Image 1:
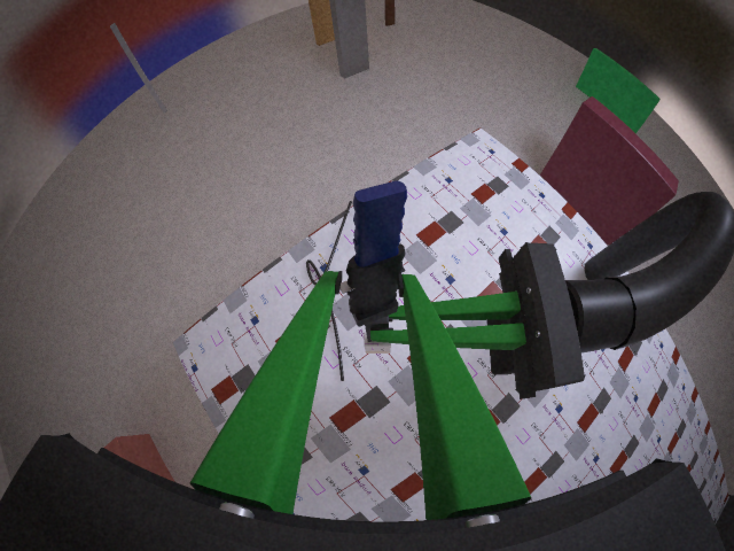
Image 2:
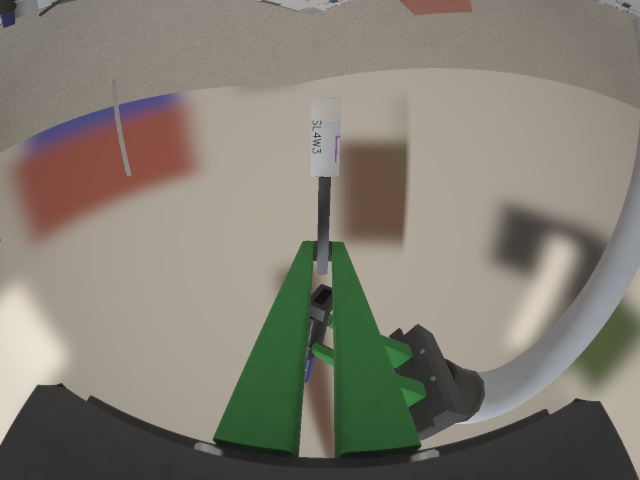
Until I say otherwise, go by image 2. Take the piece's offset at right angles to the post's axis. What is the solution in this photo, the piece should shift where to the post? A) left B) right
A

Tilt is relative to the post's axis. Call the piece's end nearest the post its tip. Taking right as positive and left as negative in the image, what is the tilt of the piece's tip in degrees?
7°

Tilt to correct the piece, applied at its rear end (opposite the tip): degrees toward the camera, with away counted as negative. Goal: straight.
-3°

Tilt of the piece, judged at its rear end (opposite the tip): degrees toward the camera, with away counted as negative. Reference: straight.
3°

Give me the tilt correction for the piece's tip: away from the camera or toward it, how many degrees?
Toward the camera, 3°

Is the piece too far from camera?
Yes
